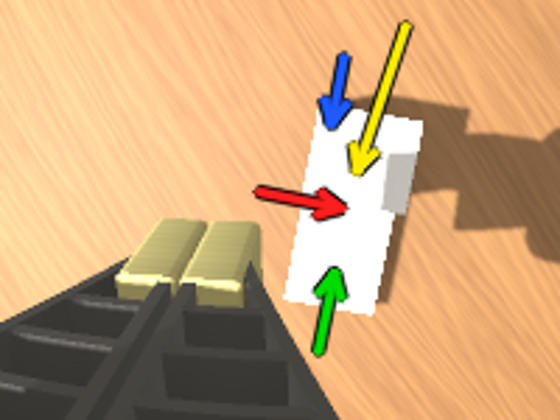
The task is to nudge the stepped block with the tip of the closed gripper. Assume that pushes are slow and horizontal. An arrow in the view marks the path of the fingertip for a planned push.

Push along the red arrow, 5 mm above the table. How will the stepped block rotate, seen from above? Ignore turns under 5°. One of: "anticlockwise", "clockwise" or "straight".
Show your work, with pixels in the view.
The push goes from [259, 192] to [341, 208].
In the view, it goes mostly right.
The center of mass is at [353, 185].
The push's line passes below the center of mass.
Pushing right, below the center of mass, turns it counterclockwise.
Answer: anticlockwise
